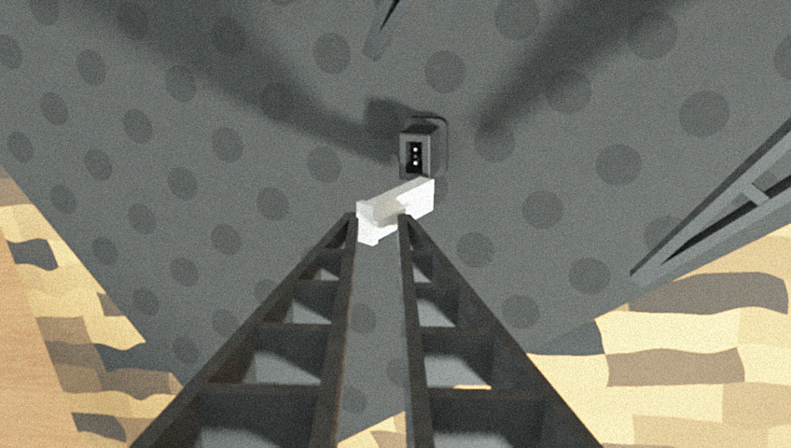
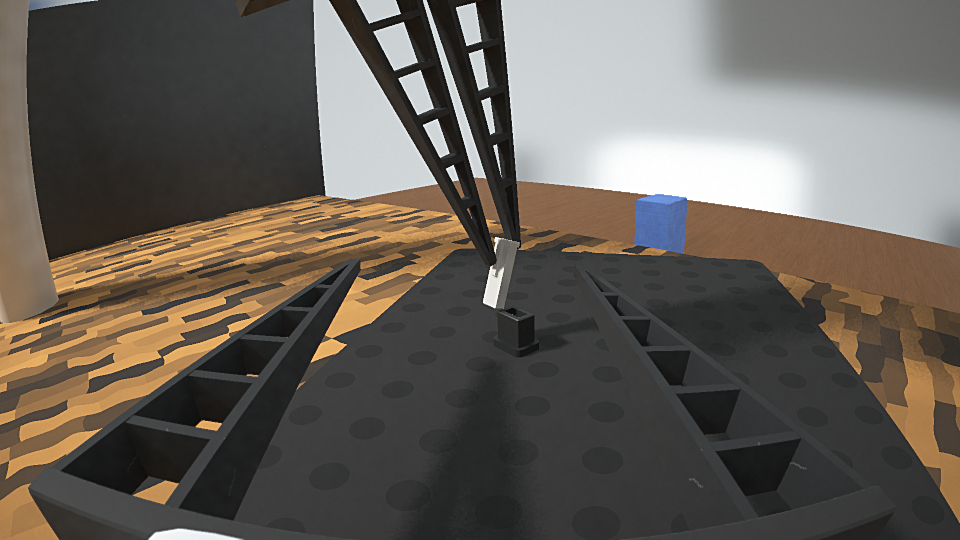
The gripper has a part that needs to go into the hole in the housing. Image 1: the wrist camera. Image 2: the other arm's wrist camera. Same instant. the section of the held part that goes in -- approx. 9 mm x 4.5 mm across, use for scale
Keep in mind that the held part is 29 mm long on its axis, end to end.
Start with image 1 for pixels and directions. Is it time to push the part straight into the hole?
Not yet. Swing the part's back end 19° to the right, pivoting on its leading end. Twist it 3° anticlockwise, as seen from its back end. Shift the part 4.2 mm to the left and 9.7 mm toward the top of the picture. Then guide it straight in.

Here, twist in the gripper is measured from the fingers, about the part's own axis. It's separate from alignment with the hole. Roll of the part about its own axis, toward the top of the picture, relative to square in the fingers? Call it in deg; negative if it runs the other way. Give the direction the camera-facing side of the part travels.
1

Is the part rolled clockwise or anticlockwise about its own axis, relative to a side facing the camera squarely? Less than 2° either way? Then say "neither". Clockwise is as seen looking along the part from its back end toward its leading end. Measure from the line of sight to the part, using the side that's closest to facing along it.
clockwise
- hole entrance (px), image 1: (413, 157)
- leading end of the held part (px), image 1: (426, 192)
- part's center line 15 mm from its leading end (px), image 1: (396, 208)
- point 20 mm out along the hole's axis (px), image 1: (393, 177)
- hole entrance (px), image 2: (515, 312)
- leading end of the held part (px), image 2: (492, 306)
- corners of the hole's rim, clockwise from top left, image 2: (503, 310), (512, 307), (527, 314), (518, 317)
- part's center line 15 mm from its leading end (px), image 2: (500, 271)
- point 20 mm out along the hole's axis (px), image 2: (514, 266)
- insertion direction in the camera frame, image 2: [0.04, 0.95, 0.31]
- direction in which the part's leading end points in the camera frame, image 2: [-0.21, 0.97, 0.10]
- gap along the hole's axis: 0.9 mm
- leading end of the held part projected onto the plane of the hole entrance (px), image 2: (493, 308)
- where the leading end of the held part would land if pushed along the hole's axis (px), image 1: (427, 191)

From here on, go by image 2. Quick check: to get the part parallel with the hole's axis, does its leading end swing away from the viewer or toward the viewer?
away

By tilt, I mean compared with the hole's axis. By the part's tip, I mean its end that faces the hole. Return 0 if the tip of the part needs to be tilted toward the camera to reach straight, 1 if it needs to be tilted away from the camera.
1
